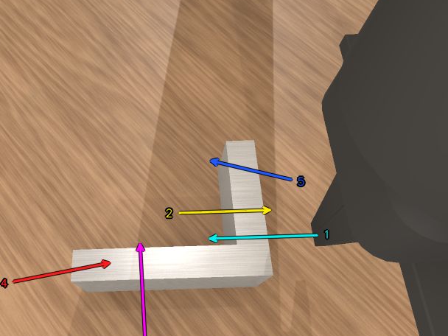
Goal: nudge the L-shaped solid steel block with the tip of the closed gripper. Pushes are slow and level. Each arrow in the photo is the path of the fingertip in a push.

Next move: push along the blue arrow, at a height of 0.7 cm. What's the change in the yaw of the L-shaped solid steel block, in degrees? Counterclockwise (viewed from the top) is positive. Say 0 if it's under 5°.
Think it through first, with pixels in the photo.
The push goes from [291, 179] to [211, 160].
In the photo, it goes mostly left.
The center of mass is at [198, 242]. Projected to the push's height, it's at [197, 247].
The push's line passes above the center of mass.
Pushing left, above the center of mass, turns it counterclockwise.
Answer: 21
